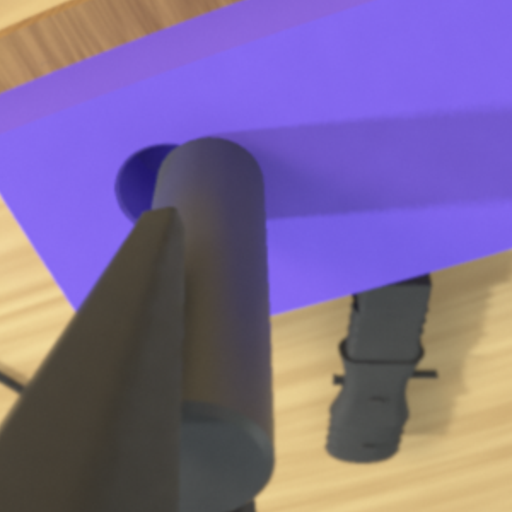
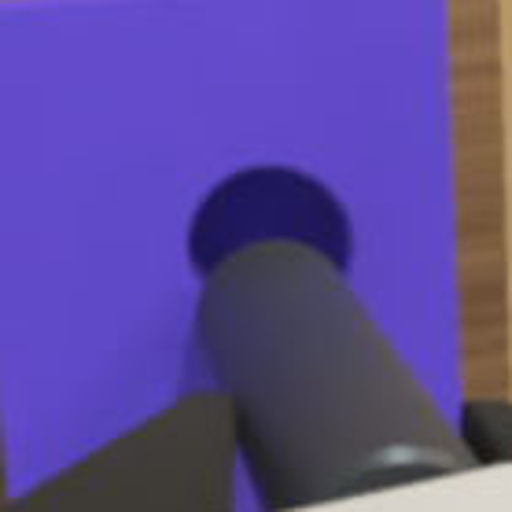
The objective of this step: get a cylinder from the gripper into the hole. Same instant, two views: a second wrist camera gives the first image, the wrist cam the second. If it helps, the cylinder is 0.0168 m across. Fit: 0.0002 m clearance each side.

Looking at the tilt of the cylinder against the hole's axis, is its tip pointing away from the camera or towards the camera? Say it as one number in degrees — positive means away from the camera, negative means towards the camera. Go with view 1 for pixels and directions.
5.7
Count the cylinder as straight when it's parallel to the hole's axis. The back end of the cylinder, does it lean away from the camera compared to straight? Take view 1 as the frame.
No
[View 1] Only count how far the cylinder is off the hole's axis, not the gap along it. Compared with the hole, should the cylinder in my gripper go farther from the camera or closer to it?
It should go farther from the camera.
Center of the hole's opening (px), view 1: [171, 192]
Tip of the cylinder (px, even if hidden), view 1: [210, 183]
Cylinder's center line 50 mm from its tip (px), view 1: [195, 399]
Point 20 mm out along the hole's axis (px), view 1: [158, 270]
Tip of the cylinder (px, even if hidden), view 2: [272, 314]
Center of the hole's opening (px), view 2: [268, 249]
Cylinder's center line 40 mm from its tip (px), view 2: [346, 454]
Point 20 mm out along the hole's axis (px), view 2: [282, 294]
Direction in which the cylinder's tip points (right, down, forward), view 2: [-0.13, -0.29, 0.95]
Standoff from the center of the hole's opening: 0.9 mm
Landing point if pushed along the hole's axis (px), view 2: [272, 312]
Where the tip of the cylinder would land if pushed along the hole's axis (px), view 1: [211, 180]
